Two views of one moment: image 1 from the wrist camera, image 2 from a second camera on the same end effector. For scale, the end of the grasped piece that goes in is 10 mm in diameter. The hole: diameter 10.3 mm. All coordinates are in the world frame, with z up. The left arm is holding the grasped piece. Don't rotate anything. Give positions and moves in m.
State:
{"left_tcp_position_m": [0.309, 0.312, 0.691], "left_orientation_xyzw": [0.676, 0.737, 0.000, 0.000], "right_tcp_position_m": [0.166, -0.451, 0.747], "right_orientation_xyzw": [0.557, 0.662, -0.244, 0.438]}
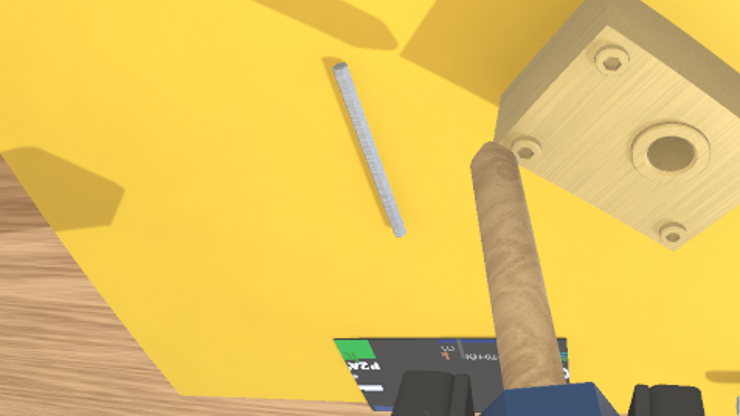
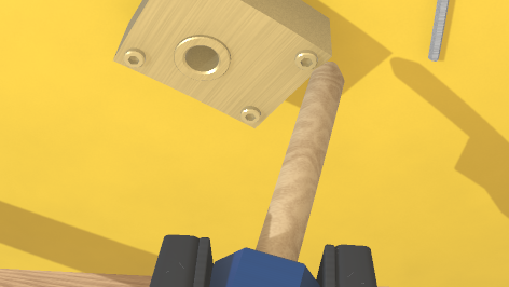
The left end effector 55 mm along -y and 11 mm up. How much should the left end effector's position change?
[0.000, -0.055, 0.011]

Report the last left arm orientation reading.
[0.676, 0.737, 0.000, 0.000]
